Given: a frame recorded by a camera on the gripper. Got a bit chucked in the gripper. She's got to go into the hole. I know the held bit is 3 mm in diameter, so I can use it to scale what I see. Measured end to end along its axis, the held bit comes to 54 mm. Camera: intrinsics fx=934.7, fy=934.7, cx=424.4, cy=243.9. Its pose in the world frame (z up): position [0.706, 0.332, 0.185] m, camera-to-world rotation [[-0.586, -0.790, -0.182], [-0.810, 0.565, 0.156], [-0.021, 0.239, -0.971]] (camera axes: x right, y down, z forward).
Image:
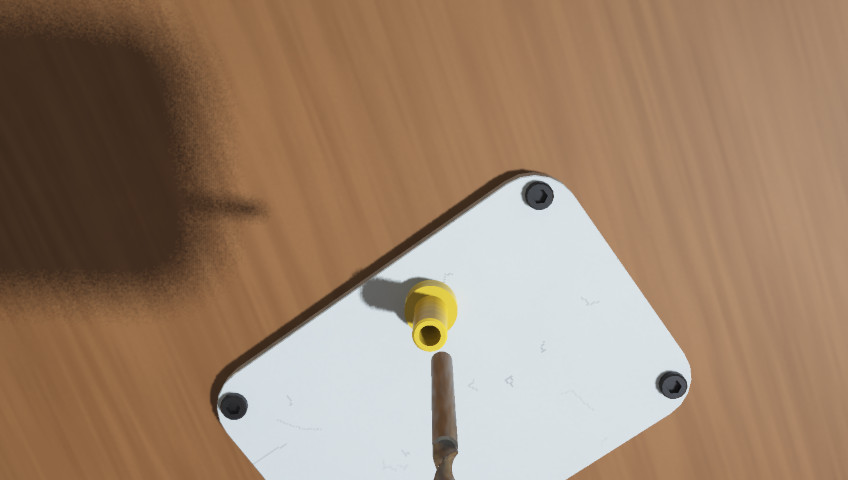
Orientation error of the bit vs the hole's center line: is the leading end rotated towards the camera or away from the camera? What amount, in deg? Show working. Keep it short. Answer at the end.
Leading end at [441, 360]
20 mm back along its center line: [444, 430]
If it were straight, that would be at [441, 420]
The difference has a component of 10.7 px away from the camera
At about 7.67 px/mm, that's 10.7 / 7.67 = 1.4 mm
Its rear end leans asin(1.4 / 20) = 4° that way, so its leading end points towards the camera
Answer: Towards, 4 deg
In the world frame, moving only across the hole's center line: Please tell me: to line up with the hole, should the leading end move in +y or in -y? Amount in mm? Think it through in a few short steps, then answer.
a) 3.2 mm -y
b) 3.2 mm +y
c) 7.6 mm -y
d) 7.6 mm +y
Move right ≈ -2.0 mm, along [-0.61, -0.80, 0.00]
Move away from the camera ≈ 9.8 mm, along [-0.80, 0.61, 0.00]
y: -2.0 × -0.8 + 9.8 × 0.61 = 7.6 mm
Answer: d
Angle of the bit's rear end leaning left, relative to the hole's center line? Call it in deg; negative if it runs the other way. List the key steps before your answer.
Leading end at [441, 360]
20 mm back along its center line: [444, 430]
If it were straight, that would be at [441, 420]
The difference has a component of 3.7 px right
At about 8.3 px/mm, that's 3.7 / 8.3 = 0.4 mm
Its rear end leans asin(0.4 / 20) = 1° that way, so its leading end points left
Answer: -1
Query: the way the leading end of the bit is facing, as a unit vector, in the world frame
[0.07, -0.02, -1.00]
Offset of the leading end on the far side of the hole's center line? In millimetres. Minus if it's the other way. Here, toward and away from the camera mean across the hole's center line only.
-9.8
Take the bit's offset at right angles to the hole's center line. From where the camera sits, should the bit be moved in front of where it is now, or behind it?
behind
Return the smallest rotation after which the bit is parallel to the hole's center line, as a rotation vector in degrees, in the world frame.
[1, 4, 0]
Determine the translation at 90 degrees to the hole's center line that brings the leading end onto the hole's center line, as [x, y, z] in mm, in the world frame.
[-6.6, 7.5, 0.0]
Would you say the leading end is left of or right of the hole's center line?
Right
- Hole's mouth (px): [429, 335]
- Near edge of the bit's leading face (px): [442, 350]
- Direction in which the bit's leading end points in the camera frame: [0.00, -0.31, 0.95]
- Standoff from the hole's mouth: 38.0 mm
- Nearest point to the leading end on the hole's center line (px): [425, 423]
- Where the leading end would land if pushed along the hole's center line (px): [442, 284]
